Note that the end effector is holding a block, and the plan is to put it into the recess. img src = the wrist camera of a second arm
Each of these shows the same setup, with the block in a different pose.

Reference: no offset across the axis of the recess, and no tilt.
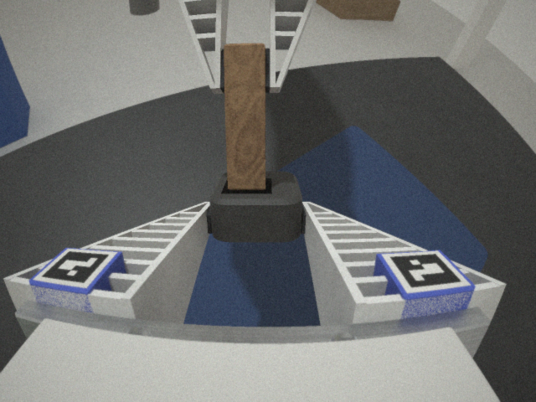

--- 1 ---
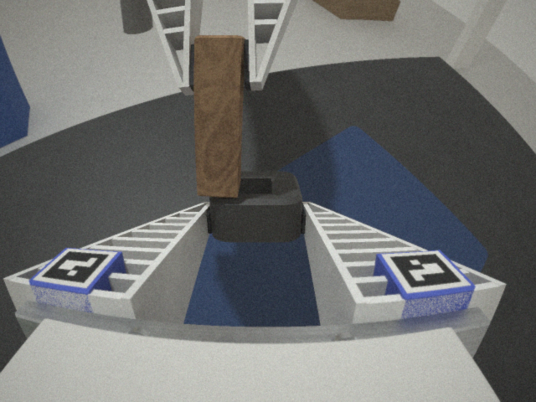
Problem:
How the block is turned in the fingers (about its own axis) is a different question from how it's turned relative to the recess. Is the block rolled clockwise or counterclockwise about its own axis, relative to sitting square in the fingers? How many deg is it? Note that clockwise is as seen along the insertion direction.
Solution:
1° clockwise

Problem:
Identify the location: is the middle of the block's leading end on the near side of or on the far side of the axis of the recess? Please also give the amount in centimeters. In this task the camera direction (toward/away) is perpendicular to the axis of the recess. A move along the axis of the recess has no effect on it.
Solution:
0.91 cm to the near side

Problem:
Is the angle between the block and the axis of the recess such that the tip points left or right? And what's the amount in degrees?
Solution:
3° left

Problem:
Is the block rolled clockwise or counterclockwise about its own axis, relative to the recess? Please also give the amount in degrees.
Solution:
0°

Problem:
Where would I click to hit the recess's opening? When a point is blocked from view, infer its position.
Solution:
(247, 185)

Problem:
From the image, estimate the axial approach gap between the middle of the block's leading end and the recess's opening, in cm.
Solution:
0.22

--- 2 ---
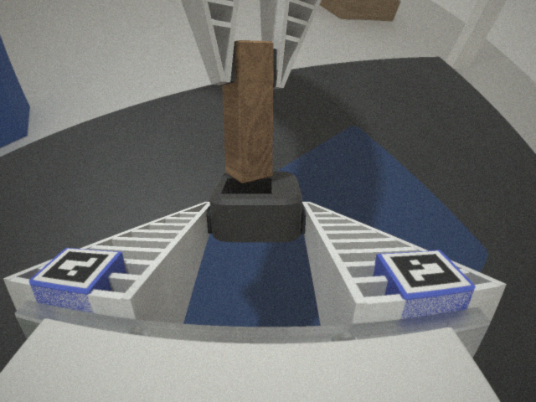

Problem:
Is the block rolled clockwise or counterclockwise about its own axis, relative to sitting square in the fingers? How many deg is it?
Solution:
0°

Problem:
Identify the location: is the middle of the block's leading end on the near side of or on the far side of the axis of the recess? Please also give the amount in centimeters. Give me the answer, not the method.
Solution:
0.62 cm to the far side

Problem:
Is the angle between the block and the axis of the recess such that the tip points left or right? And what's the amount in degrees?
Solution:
0°

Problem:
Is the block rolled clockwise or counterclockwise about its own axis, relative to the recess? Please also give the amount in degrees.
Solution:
34° counterclockwise

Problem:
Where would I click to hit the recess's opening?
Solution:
(247, 185)

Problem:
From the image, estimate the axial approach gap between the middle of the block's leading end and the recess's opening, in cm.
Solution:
0.24

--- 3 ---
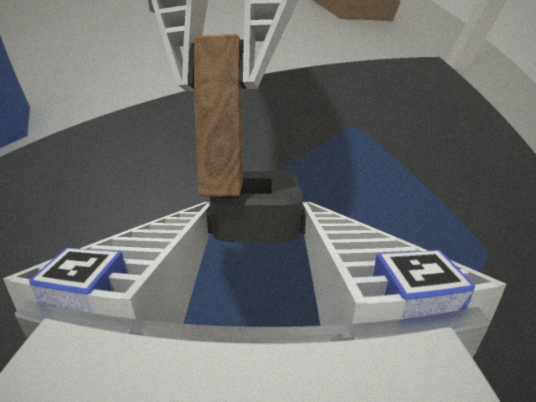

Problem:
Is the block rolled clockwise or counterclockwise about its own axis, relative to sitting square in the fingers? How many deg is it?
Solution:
6° counterclockwise

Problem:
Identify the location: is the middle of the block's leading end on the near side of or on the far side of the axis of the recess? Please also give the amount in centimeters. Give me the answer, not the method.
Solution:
1.13 cm to the near side

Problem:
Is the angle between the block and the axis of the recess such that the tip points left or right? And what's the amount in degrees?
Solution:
1° left

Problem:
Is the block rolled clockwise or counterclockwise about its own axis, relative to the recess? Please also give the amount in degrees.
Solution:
1° counterclockwise

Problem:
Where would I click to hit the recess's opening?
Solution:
(247, 185)

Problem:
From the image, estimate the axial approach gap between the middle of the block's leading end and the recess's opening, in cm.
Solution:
0.21

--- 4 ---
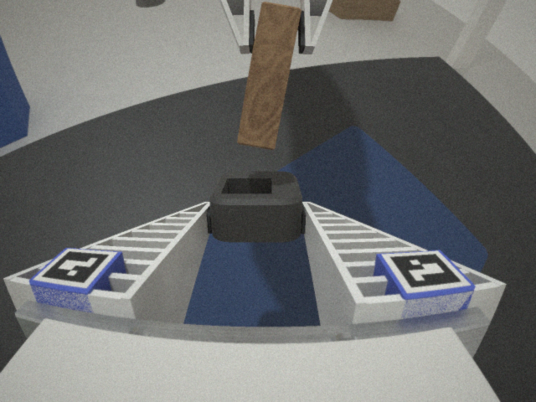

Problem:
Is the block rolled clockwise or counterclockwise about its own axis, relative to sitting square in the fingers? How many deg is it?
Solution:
0°

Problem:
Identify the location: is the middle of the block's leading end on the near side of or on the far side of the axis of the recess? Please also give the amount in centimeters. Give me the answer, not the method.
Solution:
0.29 cm to the far side

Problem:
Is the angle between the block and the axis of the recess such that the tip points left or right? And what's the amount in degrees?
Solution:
10° left

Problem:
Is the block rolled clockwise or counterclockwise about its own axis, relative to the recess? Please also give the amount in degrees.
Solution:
0°

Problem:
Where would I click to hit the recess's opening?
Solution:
(247, 185)

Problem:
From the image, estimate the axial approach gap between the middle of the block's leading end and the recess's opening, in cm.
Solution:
1.69

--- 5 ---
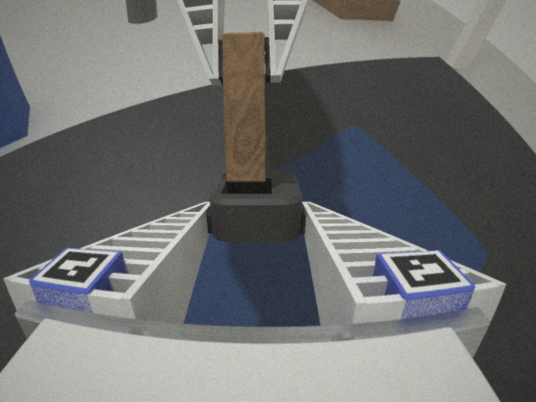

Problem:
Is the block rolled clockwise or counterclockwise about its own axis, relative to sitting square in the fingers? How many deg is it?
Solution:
0°

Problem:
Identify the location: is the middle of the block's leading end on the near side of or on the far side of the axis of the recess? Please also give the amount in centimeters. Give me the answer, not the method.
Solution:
0.20 cm to the near side

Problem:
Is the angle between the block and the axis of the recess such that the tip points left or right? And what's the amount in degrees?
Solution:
0°

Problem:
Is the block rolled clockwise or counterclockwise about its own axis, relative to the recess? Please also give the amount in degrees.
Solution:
0°

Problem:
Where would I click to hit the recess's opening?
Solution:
(247, 185)

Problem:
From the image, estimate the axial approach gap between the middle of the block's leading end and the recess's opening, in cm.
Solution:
0.42

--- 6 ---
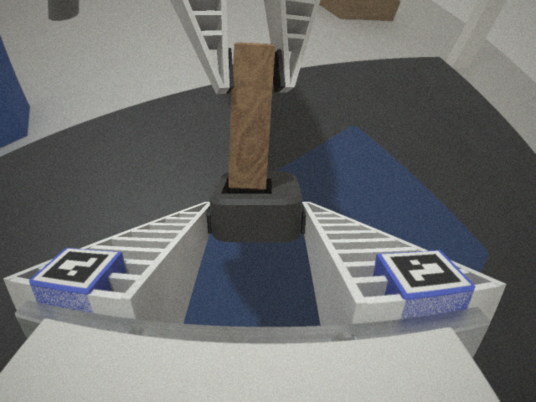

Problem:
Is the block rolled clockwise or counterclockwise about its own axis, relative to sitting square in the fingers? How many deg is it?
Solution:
16° clockwise

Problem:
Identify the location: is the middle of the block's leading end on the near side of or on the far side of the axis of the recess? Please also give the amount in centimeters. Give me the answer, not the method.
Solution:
0.02 cm to the far side

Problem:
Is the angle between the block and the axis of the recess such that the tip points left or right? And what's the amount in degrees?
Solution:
4° left

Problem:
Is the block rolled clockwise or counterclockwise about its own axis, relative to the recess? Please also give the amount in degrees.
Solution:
2° counterclockwise

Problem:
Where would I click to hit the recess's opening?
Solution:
(247, 185)

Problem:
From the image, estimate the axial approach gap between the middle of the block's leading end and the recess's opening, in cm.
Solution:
0.06

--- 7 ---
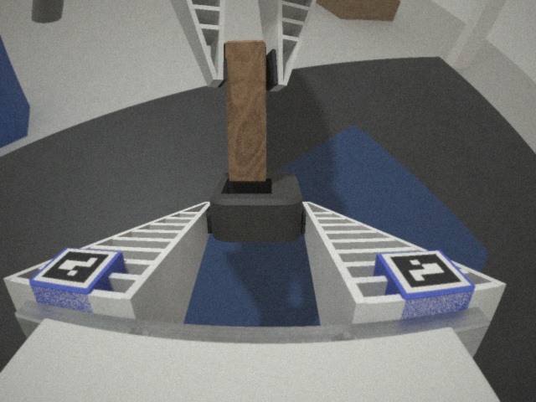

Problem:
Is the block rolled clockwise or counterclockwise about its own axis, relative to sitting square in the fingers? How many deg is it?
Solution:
25° clockwise

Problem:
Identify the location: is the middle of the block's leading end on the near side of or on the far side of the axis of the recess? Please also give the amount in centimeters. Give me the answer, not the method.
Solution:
0.49 cm to the far side

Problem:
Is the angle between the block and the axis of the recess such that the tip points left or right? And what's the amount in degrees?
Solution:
0°

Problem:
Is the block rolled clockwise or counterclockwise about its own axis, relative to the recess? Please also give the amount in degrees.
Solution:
1° clockwise

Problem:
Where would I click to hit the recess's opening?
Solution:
(247, 185)

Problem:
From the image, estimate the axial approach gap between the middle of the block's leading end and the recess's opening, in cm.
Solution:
0.22
